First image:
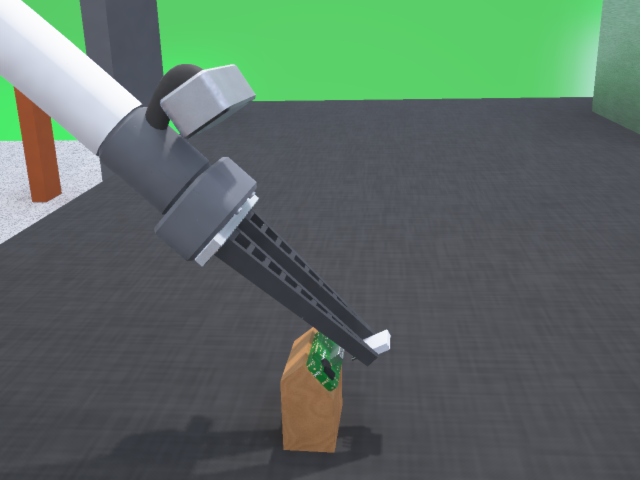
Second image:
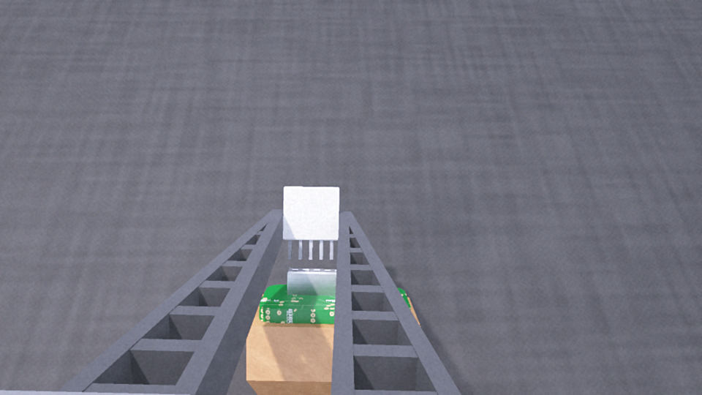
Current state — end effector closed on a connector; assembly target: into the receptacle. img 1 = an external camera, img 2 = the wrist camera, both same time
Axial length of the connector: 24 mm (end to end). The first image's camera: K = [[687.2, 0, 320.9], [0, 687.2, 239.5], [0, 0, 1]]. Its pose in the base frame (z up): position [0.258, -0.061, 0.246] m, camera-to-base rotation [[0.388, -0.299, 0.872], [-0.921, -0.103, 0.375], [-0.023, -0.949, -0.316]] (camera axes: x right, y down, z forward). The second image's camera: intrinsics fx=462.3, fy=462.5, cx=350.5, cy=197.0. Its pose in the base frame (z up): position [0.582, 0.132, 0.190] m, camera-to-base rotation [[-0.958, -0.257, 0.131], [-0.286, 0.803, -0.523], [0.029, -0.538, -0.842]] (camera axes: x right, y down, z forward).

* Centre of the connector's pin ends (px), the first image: (352,354)
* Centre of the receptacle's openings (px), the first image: (342,349)
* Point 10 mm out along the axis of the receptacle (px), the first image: (355,339)
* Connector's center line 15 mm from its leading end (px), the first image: (374,345)
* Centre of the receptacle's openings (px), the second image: (316,270)
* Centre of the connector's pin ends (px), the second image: (310,259)
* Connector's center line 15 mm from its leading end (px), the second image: (311,215)
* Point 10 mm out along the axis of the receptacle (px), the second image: (317,240)
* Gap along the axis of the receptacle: 2 mm
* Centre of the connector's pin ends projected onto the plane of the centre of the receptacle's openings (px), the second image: (310,263)
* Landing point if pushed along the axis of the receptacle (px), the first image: (350,355)
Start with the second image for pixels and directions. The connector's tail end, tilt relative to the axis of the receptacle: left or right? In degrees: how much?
0°
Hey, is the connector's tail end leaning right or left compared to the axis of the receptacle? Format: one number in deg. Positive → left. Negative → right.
0
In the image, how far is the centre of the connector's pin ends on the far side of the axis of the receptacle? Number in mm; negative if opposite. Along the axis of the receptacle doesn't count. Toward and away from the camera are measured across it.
8
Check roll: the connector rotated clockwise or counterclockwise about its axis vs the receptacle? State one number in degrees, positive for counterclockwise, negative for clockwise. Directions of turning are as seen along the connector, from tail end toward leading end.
0
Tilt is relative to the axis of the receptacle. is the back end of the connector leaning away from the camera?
yes
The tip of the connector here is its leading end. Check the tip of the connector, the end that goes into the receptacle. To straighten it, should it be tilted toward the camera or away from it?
Away from it
